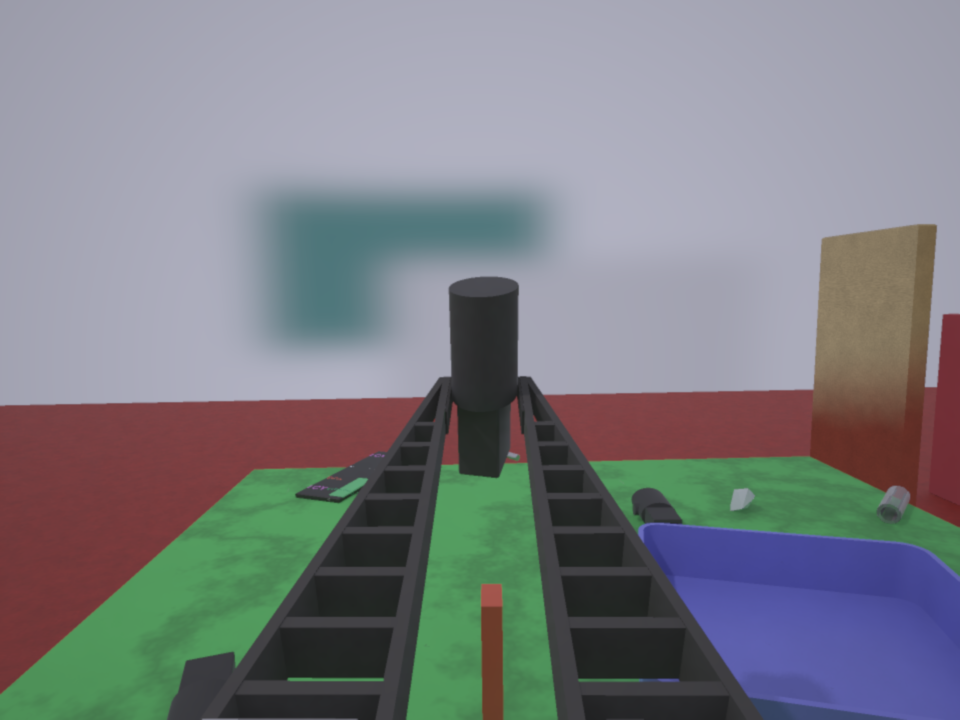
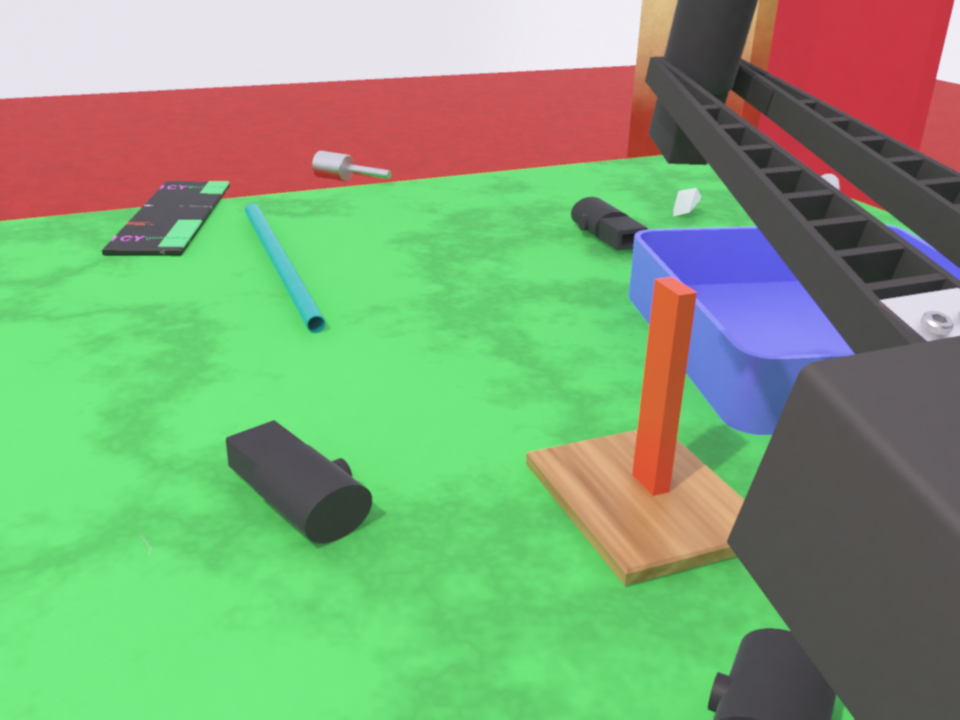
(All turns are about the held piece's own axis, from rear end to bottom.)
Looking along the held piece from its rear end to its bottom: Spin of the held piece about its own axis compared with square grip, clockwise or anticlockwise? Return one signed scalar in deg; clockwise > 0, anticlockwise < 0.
12
